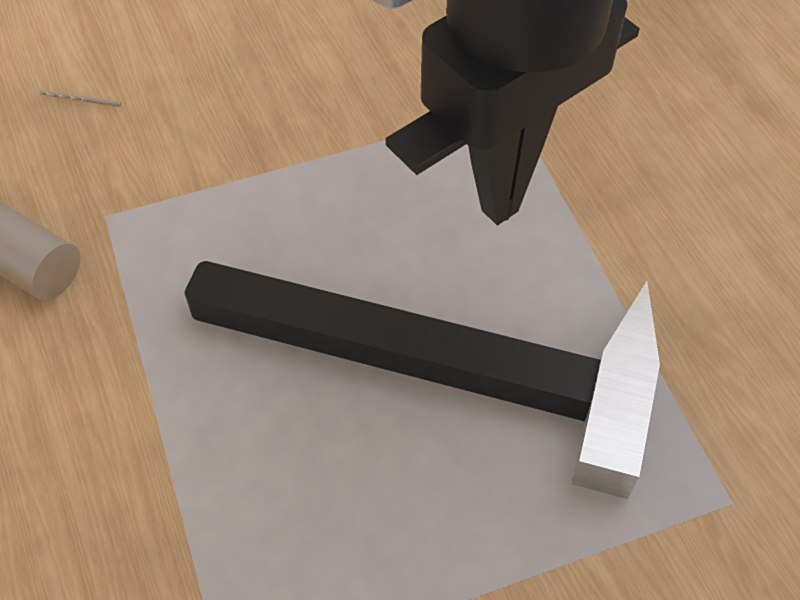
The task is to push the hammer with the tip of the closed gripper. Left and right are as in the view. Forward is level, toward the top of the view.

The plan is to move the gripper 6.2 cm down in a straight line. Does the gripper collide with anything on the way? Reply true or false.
false
